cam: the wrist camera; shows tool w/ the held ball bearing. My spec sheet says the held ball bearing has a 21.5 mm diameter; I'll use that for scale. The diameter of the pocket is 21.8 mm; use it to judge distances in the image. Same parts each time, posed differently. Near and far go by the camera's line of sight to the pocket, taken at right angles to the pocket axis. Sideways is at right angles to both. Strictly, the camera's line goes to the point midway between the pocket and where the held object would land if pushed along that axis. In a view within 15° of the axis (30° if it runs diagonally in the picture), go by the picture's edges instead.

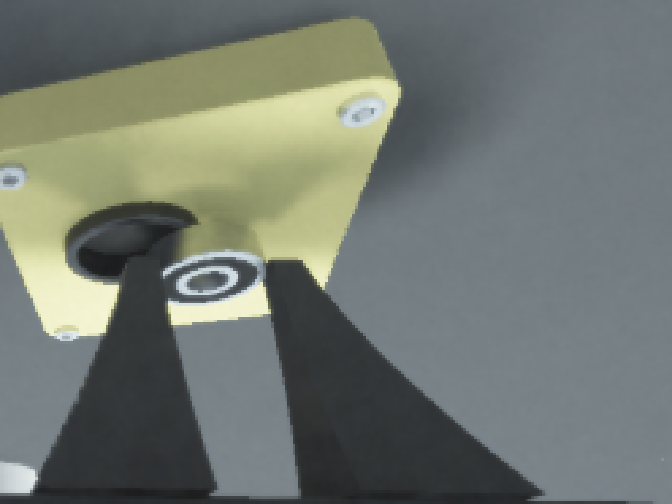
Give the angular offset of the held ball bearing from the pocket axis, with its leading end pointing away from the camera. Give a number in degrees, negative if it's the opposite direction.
1.2
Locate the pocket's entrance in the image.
x=132, y=254

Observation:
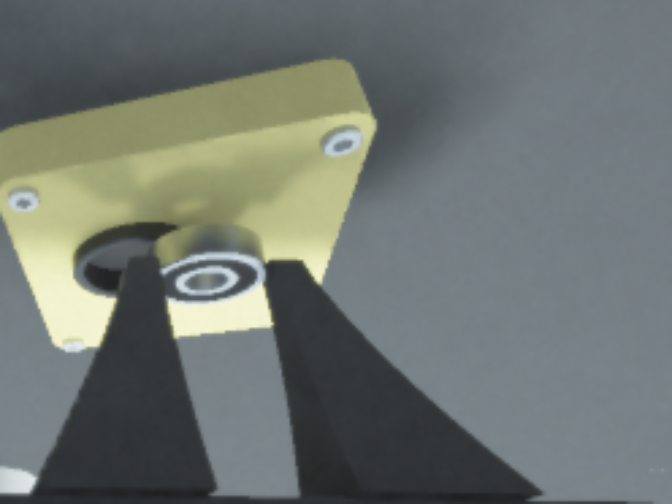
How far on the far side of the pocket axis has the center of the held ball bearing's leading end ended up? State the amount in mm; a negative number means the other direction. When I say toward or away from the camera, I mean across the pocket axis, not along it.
-8.3
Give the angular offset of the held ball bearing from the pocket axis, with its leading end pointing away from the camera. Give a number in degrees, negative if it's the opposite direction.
-1.1
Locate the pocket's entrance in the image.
x=135, y=270

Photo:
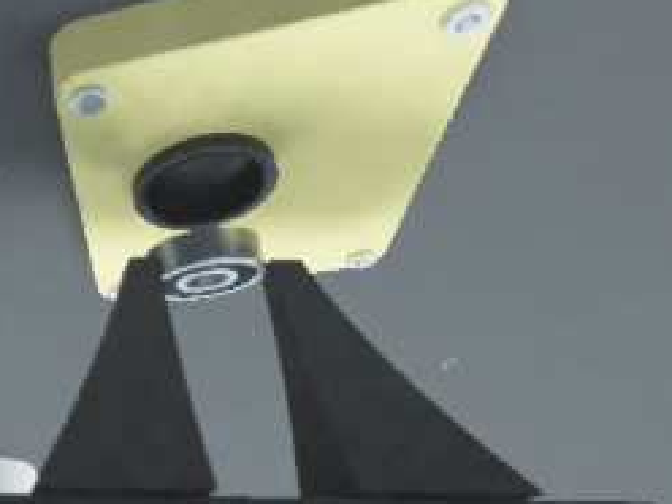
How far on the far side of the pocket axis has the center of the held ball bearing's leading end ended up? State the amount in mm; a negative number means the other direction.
6.6
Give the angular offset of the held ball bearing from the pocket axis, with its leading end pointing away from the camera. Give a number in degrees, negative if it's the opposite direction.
-8.6
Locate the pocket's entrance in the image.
x=204, y=193

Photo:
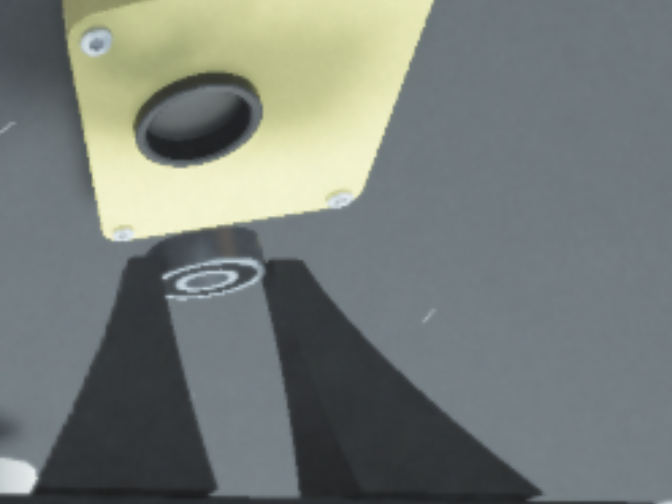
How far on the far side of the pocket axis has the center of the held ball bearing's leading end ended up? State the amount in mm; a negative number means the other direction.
-2.3
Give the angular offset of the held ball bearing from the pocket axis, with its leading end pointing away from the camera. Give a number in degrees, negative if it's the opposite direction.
-9.3
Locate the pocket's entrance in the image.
x=197, y=130

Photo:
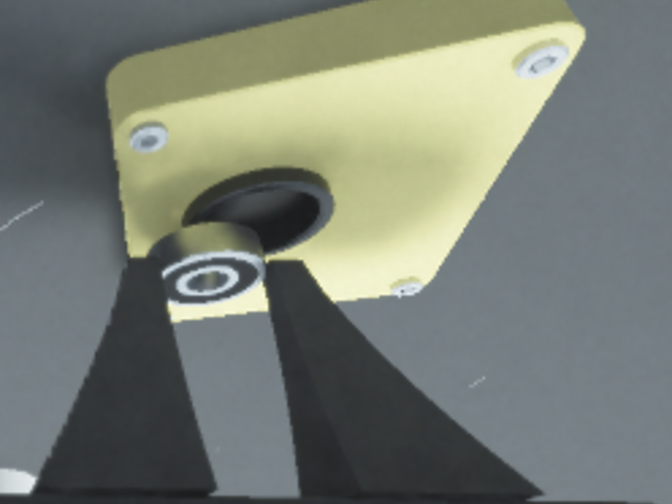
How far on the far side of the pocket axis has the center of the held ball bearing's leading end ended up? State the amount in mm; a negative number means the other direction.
0.7
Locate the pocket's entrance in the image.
x=257, y=226

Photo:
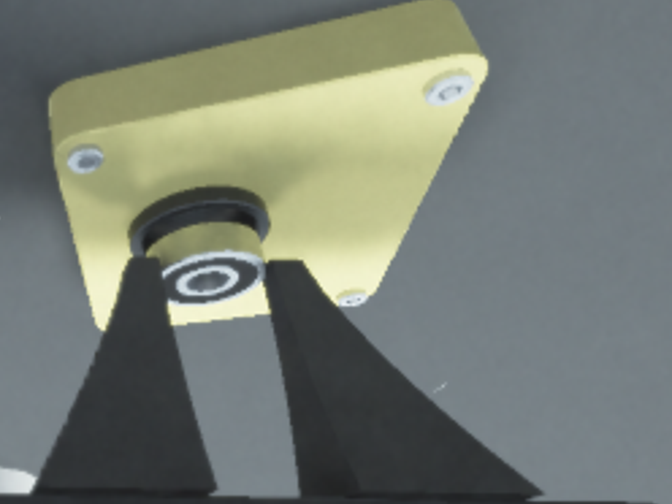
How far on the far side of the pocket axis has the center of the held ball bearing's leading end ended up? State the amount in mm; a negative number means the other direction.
0.0
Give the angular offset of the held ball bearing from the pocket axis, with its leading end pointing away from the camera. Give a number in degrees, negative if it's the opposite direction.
0.0
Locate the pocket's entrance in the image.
x=198, y=241

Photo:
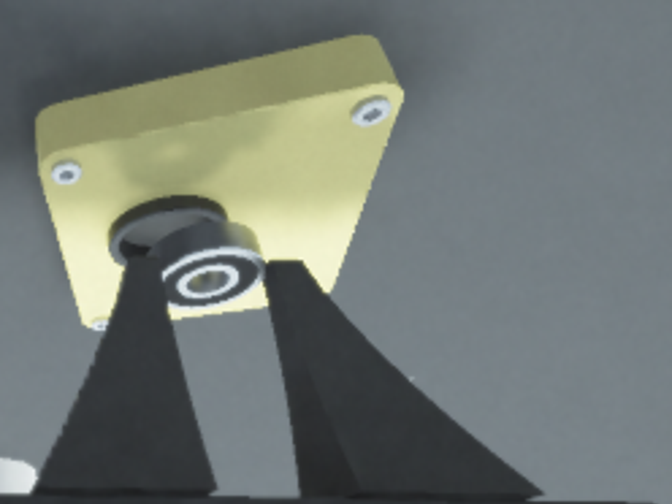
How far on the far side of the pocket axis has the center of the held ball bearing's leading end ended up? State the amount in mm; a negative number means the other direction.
-13.8
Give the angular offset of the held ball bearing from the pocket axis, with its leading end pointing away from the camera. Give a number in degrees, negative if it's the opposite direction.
2.4
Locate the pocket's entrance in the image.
x=168, y=243

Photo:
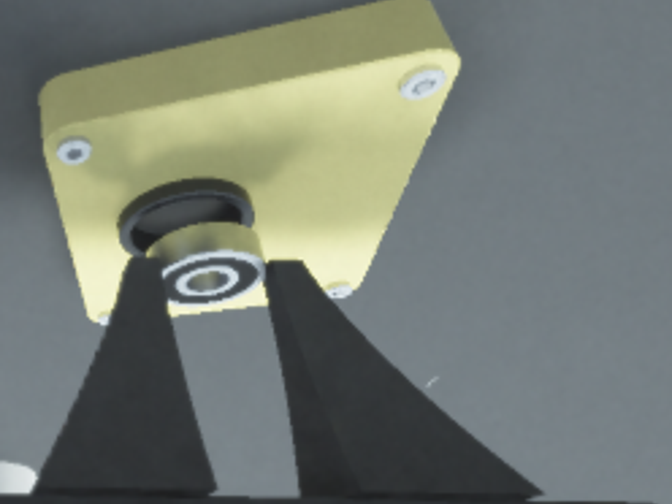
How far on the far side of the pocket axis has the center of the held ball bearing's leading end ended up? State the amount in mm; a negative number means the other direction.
-1.6
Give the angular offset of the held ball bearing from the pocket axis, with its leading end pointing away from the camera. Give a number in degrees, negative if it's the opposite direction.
0.3
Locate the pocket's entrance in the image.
x=185, y=232
